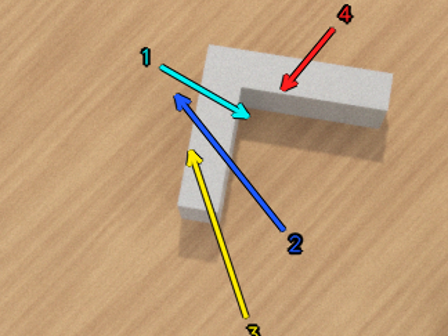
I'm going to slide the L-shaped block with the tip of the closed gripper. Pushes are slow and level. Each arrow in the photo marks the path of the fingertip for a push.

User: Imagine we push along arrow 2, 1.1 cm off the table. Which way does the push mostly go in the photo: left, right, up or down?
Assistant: up

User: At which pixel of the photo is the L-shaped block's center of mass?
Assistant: [261, 114]

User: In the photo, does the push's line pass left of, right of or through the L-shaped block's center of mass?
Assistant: Left of it

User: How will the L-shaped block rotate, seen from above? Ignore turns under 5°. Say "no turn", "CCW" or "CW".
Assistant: CW
